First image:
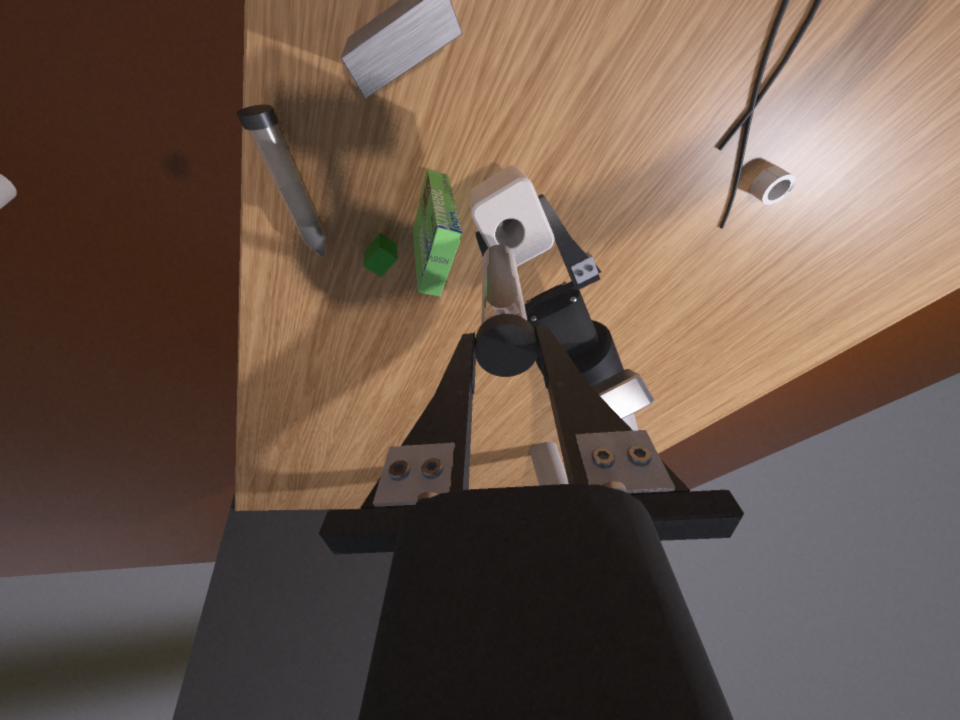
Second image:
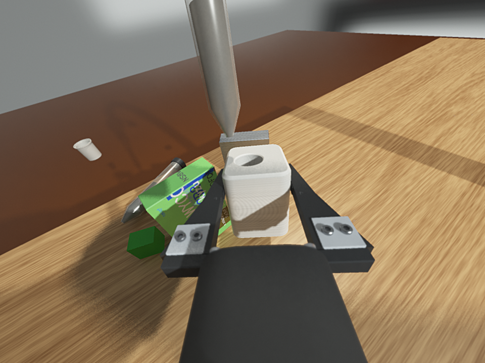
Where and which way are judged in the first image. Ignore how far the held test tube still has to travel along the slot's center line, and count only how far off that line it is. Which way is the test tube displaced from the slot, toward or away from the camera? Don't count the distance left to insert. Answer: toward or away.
away
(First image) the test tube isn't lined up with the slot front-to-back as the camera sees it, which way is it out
back, away from the camera
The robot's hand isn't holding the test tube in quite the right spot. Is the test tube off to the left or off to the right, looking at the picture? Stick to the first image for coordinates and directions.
It's off to the left.
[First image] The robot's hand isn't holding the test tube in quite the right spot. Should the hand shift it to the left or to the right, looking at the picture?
It should shift it to the right.
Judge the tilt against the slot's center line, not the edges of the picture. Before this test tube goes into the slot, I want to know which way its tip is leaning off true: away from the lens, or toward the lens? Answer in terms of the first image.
Away from the lens
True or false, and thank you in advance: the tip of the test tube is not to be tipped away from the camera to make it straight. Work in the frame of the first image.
True
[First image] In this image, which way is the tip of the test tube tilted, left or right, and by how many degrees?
Right, 3 degrees
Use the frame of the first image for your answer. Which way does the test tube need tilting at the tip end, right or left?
Left
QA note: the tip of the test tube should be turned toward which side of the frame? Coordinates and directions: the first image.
Left
